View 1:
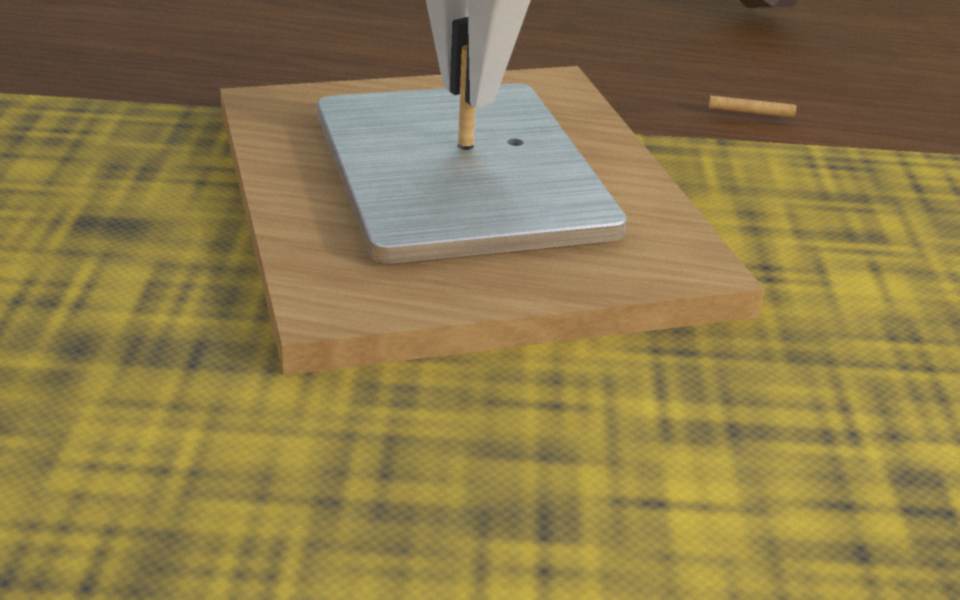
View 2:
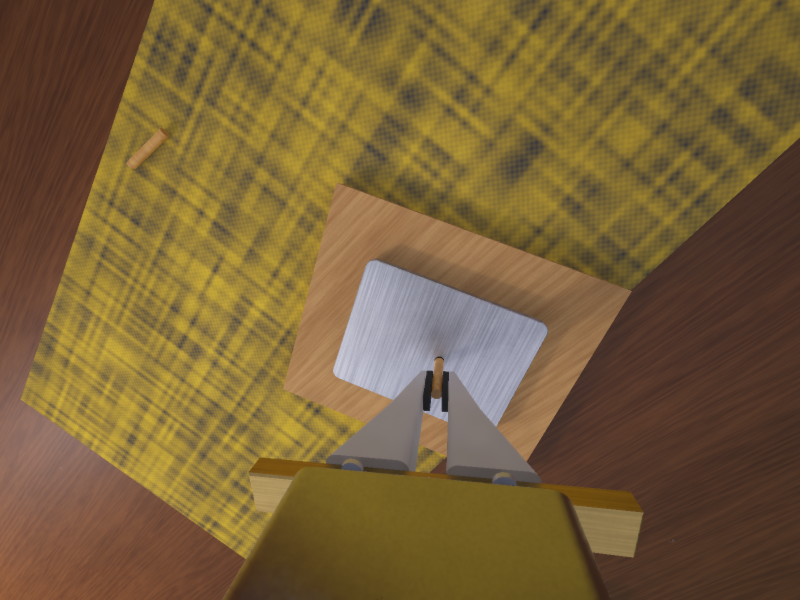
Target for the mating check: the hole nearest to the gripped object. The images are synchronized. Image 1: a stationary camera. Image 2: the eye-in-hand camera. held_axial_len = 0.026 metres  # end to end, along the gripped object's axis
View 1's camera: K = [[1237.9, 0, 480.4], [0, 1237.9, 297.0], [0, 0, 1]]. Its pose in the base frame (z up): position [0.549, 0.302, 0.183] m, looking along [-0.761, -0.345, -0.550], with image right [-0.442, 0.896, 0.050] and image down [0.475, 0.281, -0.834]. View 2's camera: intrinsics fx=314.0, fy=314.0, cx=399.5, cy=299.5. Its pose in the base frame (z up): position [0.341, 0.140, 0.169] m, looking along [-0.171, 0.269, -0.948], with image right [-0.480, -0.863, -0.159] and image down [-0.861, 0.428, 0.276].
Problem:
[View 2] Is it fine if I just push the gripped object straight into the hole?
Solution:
Yes. It's lined up and straight, so guide it straight in.

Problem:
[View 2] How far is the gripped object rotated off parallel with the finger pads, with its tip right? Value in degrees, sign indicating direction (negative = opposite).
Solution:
0
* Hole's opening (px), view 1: (465, 146)
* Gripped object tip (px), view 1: (465, 142)
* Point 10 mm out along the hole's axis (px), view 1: (467, 111)
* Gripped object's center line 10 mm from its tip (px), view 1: (467, 107)
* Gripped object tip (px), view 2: (439, 361)
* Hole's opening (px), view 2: (439, 360)
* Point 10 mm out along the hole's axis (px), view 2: (438, 371)
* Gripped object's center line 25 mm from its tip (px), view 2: (436, 392)
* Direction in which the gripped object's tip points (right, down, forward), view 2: [0.16, -0.28, 0.95]
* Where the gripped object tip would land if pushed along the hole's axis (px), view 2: (439, 360)
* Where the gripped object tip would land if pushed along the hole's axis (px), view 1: (465, 146)
